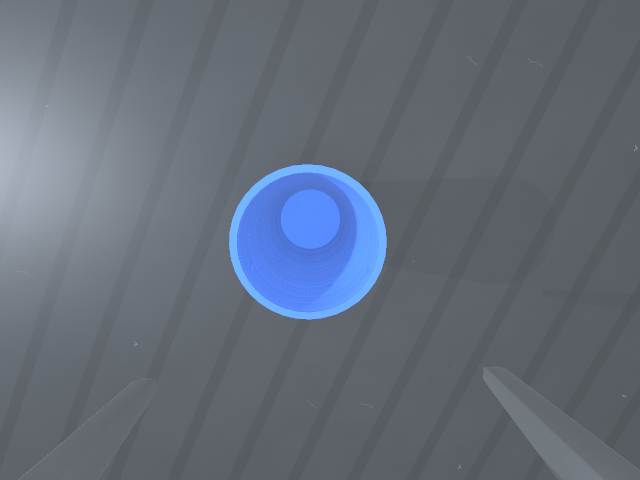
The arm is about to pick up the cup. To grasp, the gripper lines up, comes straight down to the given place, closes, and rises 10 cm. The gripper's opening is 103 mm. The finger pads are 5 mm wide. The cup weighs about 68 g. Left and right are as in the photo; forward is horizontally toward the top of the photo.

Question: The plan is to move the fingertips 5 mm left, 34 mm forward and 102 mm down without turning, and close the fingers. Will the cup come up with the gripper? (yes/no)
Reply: yes
